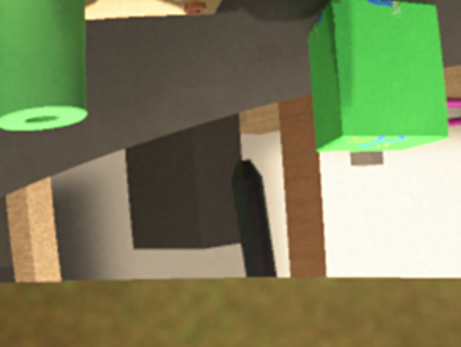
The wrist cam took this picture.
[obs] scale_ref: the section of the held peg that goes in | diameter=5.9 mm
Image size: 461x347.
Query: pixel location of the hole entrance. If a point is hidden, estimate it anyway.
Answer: (41,120)
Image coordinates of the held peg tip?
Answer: (243,159)
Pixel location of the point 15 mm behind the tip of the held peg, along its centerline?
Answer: (255,239)
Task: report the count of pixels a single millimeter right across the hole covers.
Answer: 5.2
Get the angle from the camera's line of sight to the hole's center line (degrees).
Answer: 78
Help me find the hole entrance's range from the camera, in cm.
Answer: 9.5 cm
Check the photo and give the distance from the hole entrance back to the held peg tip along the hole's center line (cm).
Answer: 1.14
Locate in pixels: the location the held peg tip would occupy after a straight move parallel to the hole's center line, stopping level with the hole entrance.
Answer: (239,99)
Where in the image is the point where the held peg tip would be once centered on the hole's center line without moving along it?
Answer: (45,181)
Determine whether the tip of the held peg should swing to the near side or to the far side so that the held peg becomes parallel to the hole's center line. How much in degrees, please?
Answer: 4° to the far side
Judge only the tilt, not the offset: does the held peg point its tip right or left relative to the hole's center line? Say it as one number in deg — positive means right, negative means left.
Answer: -5
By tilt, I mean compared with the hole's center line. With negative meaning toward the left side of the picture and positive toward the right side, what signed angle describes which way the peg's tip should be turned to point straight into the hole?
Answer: +5°
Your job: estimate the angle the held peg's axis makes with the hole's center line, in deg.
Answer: 7
